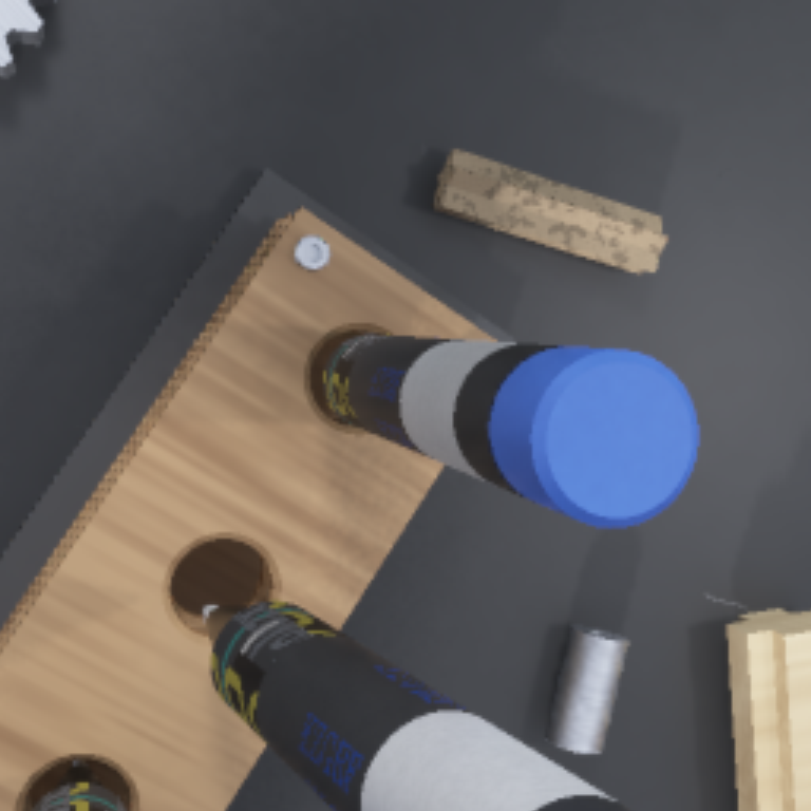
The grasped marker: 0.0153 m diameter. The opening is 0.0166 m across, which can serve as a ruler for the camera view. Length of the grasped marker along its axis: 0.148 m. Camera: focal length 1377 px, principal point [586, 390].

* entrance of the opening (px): [222, 589]
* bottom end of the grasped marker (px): [207, 610]
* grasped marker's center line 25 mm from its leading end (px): [249, 643]
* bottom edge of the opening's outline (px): [223, 639]
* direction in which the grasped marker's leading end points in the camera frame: [-0.47, -0.04, 0.88]
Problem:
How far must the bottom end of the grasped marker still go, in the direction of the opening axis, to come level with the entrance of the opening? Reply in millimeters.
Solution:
Can't tell exactly when looking along the axis: roughly 9 to 33 mm. A side view would help.
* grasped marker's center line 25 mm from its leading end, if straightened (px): [222, 647]
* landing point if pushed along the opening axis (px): [200, 591]
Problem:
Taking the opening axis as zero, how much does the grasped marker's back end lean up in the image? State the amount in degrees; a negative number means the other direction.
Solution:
1
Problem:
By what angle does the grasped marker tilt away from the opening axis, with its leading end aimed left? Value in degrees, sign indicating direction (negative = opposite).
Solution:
8
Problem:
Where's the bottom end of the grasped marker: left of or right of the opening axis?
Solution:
left
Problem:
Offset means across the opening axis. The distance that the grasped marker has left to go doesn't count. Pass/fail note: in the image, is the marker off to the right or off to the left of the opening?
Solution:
Off to the left
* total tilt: 8°
